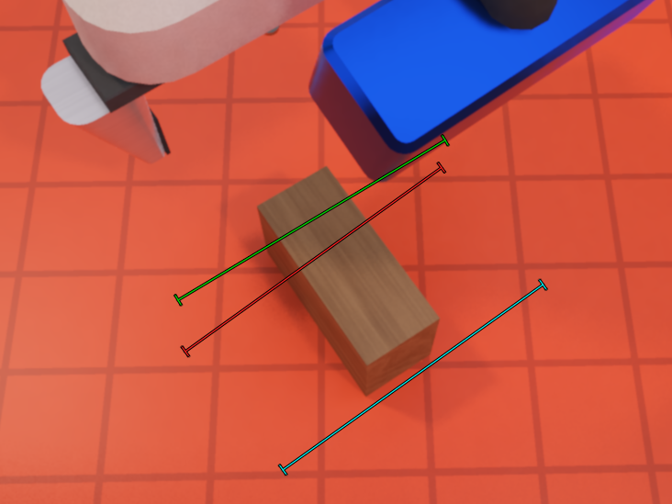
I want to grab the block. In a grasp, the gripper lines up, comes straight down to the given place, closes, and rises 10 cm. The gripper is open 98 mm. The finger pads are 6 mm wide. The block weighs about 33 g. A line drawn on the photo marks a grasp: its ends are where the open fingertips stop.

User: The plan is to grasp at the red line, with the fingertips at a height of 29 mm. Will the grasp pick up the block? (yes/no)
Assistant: yes
